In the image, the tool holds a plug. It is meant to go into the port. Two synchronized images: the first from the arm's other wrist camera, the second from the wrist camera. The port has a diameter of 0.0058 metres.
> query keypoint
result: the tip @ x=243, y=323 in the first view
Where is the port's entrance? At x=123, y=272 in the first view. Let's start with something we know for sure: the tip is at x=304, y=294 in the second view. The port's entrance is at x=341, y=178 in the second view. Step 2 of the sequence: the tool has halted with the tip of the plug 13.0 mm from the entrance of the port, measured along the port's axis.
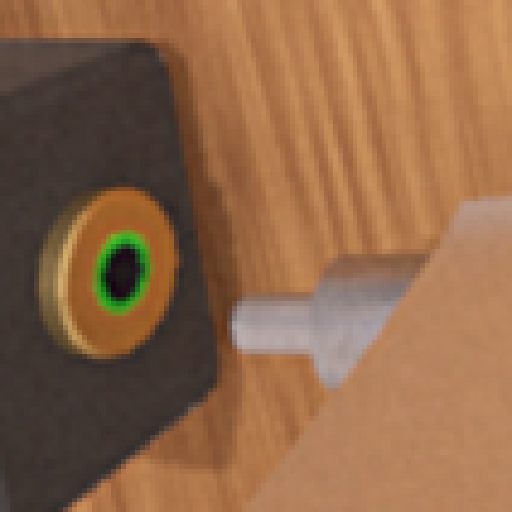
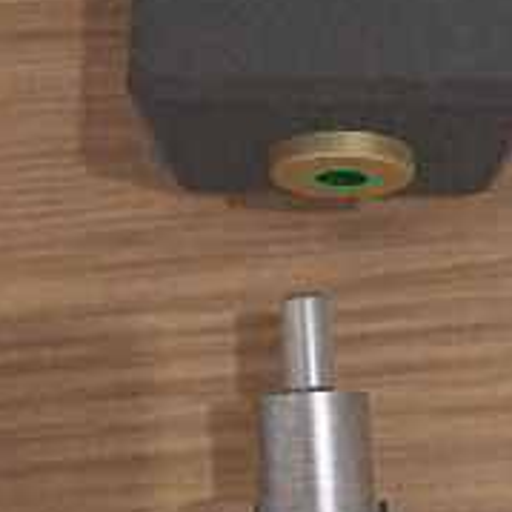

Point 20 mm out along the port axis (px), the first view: x=302, y=289
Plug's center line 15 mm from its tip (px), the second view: x=312, y=434
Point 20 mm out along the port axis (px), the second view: x=340, y=359
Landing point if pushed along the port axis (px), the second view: x=305, y=177
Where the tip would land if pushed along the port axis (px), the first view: x=129, y=311
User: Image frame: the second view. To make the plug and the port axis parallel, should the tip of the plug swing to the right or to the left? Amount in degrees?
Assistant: Right, 4°
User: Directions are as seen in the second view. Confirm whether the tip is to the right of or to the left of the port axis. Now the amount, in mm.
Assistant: Left, 3.9 mm
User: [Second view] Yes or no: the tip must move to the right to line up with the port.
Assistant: Yes
